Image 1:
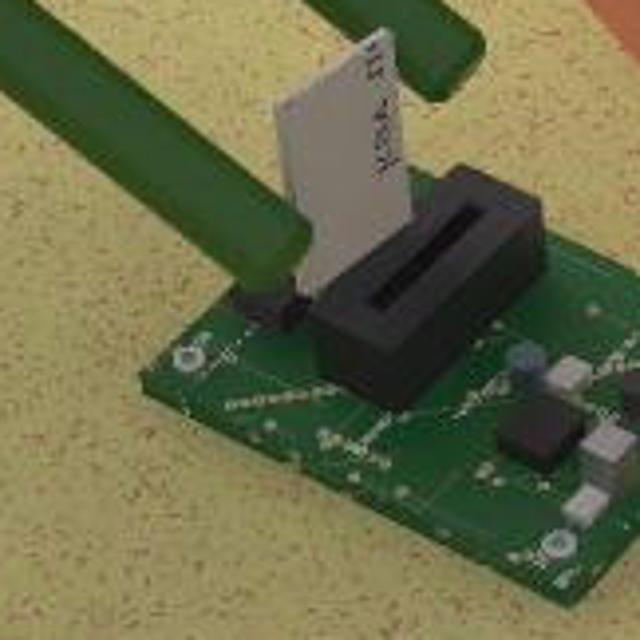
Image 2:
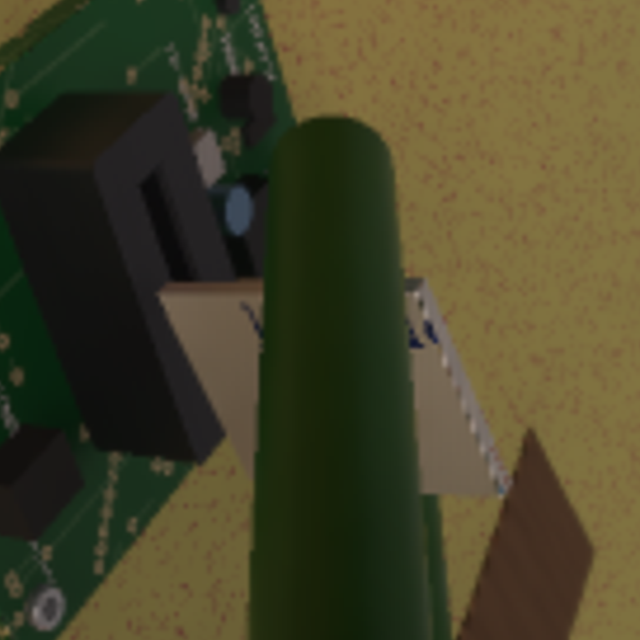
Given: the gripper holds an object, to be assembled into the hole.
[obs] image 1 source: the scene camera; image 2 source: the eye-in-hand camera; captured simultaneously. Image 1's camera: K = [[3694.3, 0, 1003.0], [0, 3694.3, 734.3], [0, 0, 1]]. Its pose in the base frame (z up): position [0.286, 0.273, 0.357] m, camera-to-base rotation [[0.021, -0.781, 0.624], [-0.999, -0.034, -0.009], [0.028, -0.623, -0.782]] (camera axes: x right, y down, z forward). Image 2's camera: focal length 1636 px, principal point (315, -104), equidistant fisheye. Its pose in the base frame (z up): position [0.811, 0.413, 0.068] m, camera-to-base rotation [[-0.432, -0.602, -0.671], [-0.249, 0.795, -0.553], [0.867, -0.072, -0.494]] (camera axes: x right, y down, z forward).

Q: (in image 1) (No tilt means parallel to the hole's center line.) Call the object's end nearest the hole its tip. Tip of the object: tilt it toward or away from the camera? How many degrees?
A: Away, 10°
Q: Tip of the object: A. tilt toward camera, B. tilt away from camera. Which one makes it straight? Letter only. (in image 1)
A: B
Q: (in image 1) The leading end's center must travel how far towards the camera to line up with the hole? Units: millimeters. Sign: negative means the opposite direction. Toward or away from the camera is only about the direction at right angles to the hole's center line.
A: -2.1
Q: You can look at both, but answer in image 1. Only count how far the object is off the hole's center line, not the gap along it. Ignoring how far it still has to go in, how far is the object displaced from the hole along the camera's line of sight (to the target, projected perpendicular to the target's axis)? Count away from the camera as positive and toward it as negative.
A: -2.1 mm
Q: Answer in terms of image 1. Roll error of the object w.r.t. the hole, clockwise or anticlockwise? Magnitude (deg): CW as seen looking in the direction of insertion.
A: 0°
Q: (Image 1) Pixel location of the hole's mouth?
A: (425, 254)
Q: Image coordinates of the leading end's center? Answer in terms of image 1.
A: (356, 256)
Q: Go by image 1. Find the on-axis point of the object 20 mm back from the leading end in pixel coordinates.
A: (341, 138)
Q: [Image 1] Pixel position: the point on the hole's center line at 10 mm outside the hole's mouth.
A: (419, 204)
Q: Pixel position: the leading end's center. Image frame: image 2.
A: (208, 383)
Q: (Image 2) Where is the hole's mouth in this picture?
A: (186, 282)
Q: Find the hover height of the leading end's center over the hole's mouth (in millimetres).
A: 3.3
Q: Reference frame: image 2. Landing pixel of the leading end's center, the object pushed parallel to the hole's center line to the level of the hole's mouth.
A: (181, 380)
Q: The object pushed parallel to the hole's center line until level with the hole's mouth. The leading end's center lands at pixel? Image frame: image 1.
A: (358, 272)
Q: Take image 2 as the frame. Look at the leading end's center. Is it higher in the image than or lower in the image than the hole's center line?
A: Lower
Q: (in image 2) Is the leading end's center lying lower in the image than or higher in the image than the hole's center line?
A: Lower
